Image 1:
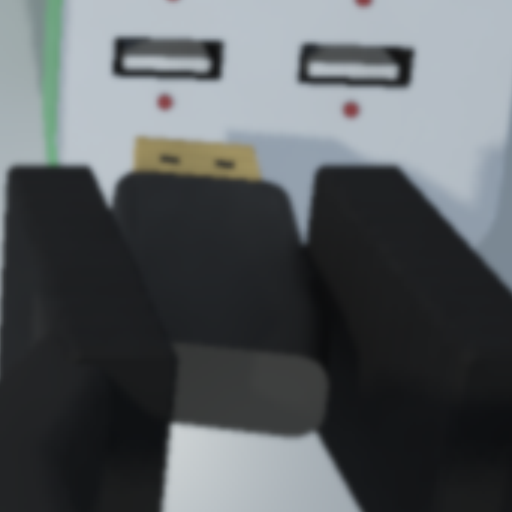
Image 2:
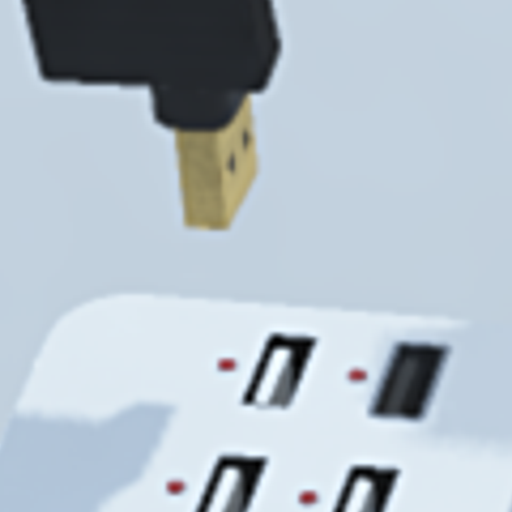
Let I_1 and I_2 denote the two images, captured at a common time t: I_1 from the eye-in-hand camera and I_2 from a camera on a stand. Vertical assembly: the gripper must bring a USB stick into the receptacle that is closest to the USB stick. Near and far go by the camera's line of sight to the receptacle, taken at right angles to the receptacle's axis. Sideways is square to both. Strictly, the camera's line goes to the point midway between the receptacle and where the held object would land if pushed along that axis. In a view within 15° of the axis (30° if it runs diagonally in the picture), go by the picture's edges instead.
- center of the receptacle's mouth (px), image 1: (167, 58)
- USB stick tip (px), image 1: (192, 159)
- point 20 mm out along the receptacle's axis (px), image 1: (190, 124)
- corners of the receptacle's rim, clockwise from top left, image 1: (113, 35), (225, 39), (222, 81), (111, 77)
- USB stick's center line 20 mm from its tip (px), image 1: (205, 250)
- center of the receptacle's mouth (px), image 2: (279, 370)
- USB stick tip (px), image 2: (222, 200)
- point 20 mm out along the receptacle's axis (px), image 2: (260, 204)
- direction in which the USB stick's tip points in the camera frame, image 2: [0.01, 0.78, 0.63]
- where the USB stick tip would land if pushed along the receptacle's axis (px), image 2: (242, 370)
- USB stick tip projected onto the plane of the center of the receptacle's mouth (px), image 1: (169, 88)
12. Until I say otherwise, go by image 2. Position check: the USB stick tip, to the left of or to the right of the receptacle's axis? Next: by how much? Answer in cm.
0.37 cm left
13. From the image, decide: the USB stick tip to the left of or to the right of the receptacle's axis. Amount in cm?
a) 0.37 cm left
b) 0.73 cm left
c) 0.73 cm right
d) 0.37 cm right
a
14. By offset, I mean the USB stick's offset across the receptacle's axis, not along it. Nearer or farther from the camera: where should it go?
nearer
